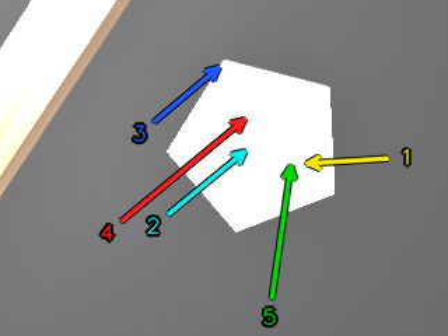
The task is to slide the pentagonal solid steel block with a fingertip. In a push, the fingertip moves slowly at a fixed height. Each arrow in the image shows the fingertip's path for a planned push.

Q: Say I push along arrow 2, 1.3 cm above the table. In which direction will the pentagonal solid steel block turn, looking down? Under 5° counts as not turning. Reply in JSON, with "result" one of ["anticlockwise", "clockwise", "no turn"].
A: {"result": "no turn"}
